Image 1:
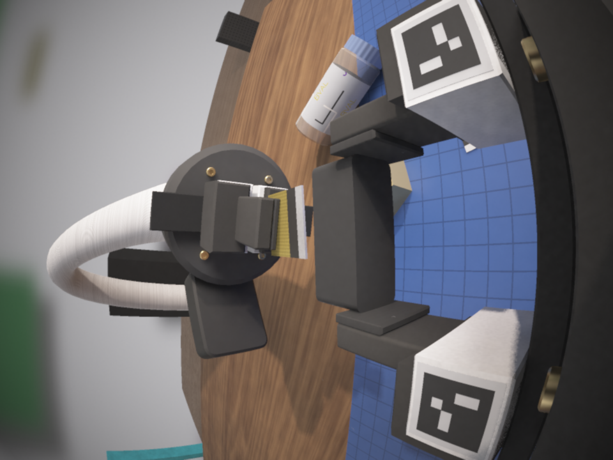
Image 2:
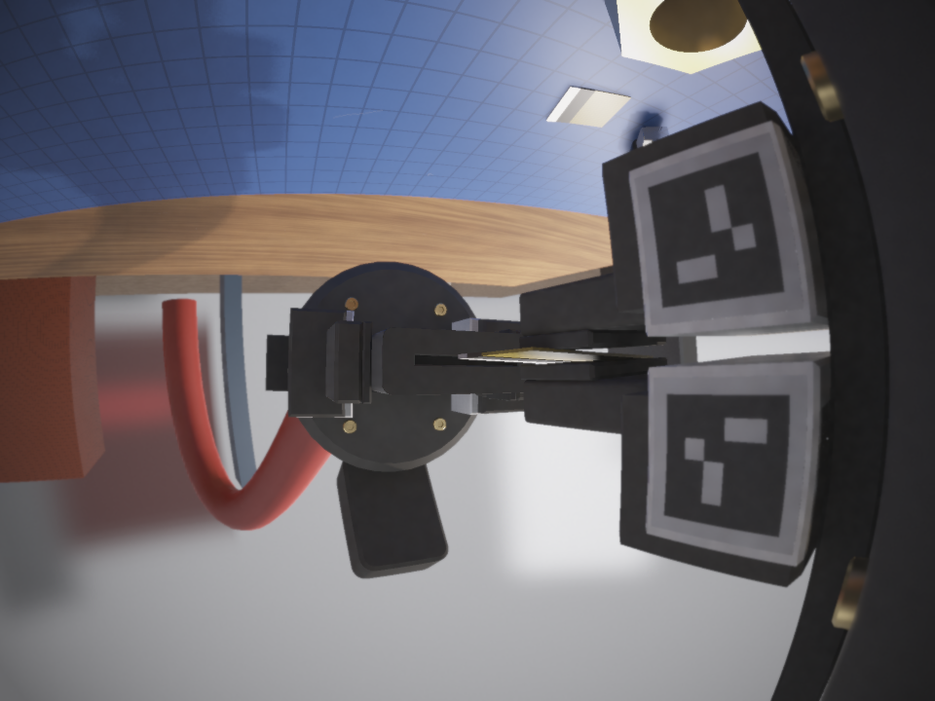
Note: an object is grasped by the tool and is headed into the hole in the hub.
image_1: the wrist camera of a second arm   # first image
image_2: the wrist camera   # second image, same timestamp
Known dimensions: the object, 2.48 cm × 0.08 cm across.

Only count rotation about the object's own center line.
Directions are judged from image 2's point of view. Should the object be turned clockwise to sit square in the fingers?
no
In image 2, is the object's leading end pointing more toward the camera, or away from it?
away
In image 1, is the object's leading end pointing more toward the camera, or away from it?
toward
